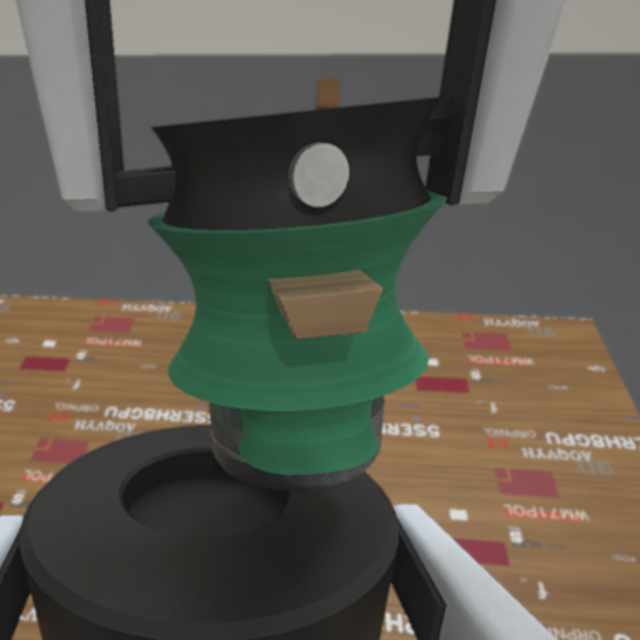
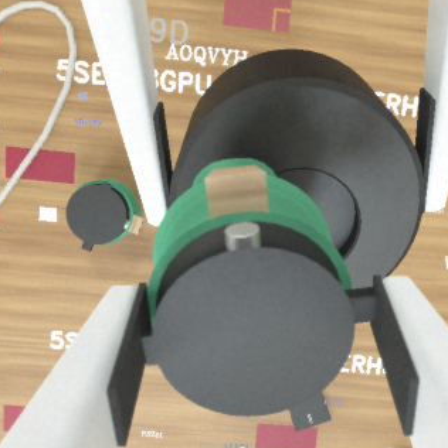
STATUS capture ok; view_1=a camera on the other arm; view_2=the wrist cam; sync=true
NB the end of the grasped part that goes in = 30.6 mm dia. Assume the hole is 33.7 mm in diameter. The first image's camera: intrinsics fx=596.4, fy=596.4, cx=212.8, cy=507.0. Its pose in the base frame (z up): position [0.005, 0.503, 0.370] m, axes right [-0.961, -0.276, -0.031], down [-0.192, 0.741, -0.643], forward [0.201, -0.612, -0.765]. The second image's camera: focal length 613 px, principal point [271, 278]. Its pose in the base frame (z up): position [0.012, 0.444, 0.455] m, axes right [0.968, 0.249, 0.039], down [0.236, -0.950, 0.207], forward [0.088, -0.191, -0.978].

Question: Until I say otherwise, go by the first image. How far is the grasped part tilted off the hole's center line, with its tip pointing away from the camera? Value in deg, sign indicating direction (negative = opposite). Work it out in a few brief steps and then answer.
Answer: If it were straight, the grasped part would be seen about 63° from end-on
It's seen about 62° from end-on
Its rear end leans 63 - 62 = 1° towards the camera, so its tip points away from the camera
Answer: +1
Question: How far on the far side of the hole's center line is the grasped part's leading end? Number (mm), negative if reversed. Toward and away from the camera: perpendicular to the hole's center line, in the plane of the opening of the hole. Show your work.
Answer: The first image: tip at [295, 449], hole at [205, 486]
The second image: tip at [239, 228], hole at [300, 226]
Let g be the gap along the axis, d the offset away from the first image's camera, and s the offset to the right in the first image
s ≈ 17.2 mm
In the first image it looks 6.5 mm out along the axis: 0.86 g + 0.51 d - 0.04 s = 6.5
In the second image it looks -2.4 mm out along the axis: 0.41 g + 0.89 d - 0.2 s = -2.4
Solving: g = 10.5 mm, d = -3.7 mm
Answer: -3.7
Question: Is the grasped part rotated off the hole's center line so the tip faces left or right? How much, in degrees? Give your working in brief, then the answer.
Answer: Tip at [295, 449]
50 mm back along its center line: [291, 132]
If it were straight, that would be at [316, 131]
The difference has a component of 25.1 px left
At about 7.18 px/mm, that's 25.1 / 7.18 = 3.5 mm
Its rear end leans asin(3.5 / 50) = 4° that way, so its tip points right
Answer: Right, 4°
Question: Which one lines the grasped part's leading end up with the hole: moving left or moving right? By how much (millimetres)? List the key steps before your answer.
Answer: Tip at [295, 449], hole at [205, 486]
Gap along the axis ≈ 10.8 mm
Pushed straight in, it lands at [292, 498]
Its miss has a component of 86.6 px right
Scale that way ≈ 5.03 px/mm
Offset = 86.6 / 5.03 = 17.2 mm
Answer: Left, 17.2 mm
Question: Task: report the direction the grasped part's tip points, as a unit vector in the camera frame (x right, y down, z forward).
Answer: [0.09, 0.84, 0.54]
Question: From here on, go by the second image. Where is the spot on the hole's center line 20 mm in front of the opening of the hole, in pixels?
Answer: [305, 257]
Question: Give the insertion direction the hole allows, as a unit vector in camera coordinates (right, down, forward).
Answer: [-0.03, -0.48, 0.87]
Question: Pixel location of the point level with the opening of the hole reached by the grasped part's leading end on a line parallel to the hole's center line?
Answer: [240, 212]
